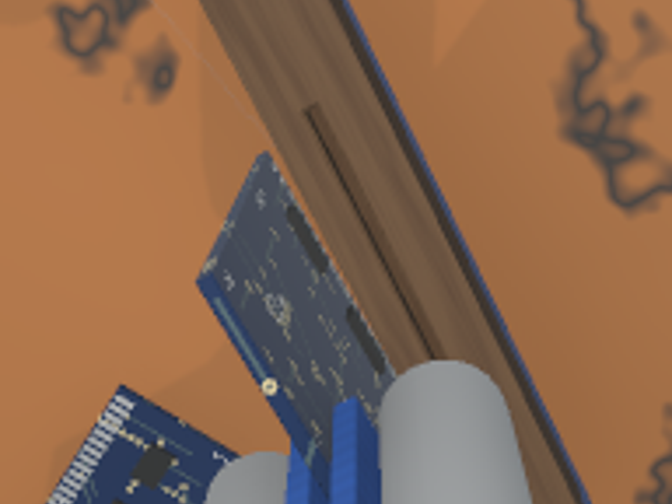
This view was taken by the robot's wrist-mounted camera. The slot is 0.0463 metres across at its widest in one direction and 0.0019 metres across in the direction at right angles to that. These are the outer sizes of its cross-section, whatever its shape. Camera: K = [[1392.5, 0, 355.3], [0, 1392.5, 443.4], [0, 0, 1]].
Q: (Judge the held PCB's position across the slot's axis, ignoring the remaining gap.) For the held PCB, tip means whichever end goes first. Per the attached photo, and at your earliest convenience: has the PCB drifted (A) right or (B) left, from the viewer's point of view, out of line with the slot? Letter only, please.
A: B
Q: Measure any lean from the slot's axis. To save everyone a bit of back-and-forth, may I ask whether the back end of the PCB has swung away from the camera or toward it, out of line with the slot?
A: Toward
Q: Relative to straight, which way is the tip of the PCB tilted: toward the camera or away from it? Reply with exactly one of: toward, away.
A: away
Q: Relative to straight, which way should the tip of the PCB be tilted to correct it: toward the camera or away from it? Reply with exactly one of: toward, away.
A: toward
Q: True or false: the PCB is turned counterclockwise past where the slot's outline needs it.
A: True
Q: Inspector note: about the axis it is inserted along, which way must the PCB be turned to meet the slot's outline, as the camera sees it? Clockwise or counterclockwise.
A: clockwise
